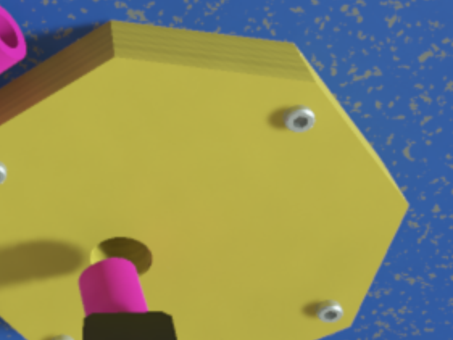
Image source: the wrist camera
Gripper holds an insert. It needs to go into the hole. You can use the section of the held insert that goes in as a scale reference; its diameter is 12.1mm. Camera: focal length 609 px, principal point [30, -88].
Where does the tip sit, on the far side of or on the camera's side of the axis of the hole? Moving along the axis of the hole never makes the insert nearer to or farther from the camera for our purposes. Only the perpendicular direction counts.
Camera's side

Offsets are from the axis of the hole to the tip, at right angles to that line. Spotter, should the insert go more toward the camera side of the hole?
No

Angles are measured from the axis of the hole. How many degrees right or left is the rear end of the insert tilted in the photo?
11° right.

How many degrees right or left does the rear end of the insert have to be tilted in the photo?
11° left.
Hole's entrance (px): [121, 259]
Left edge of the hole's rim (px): [92, 259]
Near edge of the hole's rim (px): [119, 238]
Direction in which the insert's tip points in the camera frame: [-0.15, -0.44, 0.88]
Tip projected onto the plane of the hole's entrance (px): [105, 250]
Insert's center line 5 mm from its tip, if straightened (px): [108, 301]
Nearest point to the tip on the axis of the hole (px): [123, 286]
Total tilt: 12°
